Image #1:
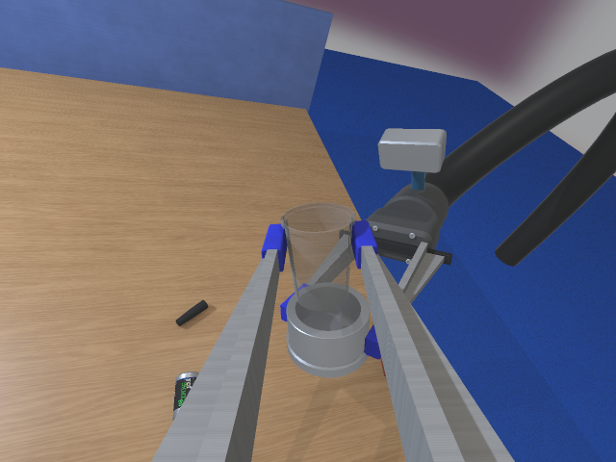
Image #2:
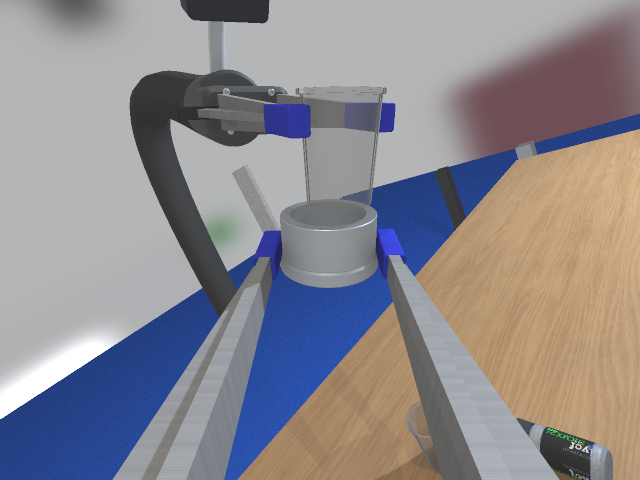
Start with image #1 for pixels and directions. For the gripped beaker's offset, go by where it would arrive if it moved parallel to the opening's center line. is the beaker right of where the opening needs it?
no

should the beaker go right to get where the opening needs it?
yes

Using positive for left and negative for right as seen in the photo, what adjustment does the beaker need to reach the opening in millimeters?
-3 mm

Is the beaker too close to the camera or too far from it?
Too far

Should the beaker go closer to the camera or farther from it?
Closer
